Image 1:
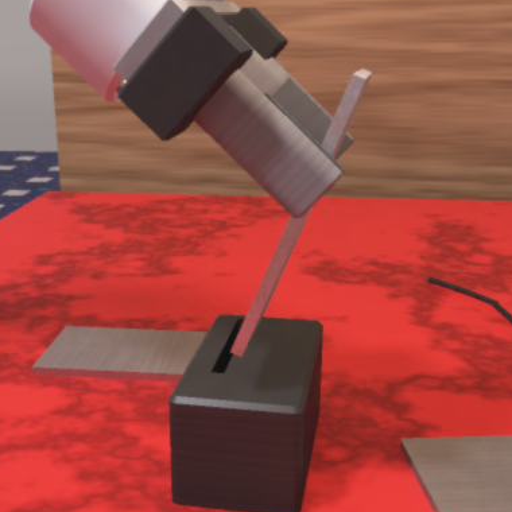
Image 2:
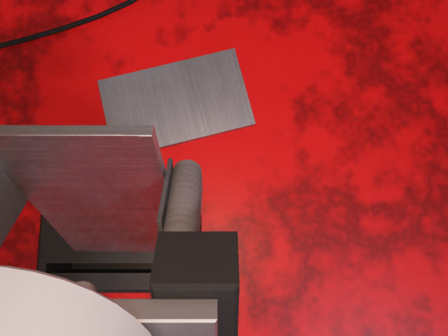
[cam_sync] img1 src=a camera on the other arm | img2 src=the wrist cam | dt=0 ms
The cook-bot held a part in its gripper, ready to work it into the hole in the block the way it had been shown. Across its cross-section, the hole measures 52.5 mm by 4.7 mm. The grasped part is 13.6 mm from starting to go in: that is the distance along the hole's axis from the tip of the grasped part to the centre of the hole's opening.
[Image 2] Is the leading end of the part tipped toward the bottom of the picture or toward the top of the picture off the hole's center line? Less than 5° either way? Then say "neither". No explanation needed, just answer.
Down
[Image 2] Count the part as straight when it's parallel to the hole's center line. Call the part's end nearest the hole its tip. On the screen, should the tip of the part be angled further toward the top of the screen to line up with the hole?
Yes
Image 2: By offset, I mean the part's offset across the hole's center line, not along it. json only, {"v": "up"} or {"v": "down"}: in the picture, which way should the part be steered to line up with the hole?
{"v": "down"}
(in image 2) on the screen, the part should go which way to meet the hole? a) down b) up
a
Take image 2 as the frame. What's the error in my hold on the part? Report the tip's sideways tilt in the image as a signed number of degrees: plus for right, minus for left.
2°
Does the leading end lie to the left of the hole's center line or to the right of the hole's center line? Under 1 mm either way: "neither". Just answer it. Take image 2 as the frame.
Right
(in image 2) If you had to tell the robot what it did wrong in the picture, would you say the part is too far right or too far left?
I'd say it's too far right.
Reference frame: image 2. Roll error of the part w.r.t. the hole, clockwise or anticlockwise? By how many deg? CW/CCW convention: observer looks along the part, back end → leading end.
Clockwise, 1°
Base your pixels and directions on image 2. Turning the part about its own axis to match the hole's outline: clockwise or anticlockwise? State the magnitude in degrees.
Anticlockwise, 1°
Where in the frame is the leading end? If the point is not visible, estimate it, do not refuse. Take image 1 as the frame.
[250, 328]
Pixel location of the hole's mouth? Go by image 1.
[231, 343]
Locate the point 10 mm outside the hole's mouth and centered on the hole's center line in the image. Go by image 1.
[231, 318]
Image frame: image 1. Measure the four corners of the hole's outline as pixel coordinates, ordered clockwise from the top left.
[238, 318], [249, 319], [224, 373], [210, 372]
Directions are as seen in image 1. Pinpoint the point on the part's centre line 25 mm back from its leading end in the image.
[279, 262]
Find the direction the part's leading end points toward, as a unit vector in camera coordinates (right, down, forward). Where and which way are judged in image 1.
[-0.36, 0.86, 0.37]
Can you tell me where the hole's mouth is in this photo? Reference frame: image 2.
[99, 268]
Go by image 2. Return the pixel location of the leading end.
[130, 248]
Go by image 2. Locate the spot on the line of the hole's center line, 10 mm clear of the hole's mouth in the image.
[93, 269]
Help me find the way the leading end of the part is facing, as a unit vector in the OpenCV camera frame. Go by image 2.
[0.03, 0.54, 0.84]
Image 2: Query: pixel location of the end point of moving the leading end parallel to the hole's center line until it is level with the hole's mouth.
[136, 247]
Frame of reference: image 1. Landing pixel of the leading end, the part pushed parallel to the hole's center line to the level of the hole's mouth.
[249, 365]
